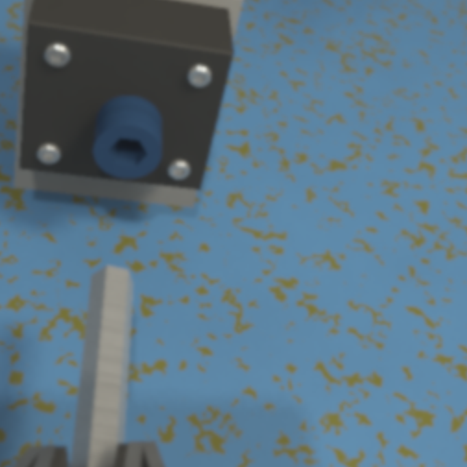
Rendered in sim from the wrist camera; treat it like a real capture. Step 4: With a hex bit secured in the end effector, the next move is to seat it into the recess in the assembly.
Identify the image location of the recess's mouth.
(127, 152)
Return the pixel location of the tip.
(112, 277)
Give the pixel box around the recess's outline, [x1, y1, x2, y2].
[108, 138, 146, 166]
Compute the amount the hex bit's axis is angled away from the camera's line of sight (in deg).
49
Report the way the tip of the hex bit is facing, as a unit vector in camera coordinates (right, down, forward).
[-0.06, -0.68, 0.73]
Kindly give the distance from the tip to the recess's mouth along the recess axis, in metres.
0.0281
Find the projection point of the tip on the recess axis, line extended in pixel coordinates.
(122, 262)
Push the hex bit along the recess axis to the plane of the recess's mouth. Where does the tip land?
(119, 166)
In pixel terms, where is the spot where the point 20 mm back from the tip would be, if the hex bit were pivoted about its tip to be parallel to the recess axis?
(106, 380)
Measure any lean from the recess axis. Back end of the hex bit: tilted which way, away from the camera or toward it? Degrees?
Away from the camera, 2°
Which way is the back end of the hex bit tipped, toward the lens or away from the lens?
Away from the lens
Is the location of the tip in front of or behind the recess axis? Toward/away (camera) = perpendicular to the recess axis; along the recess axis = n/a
behind
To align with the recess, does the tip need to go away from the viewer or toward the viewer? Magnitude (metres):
0.0035 m toward
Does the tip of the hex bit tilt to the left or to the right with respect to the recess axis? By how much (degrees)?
1° right
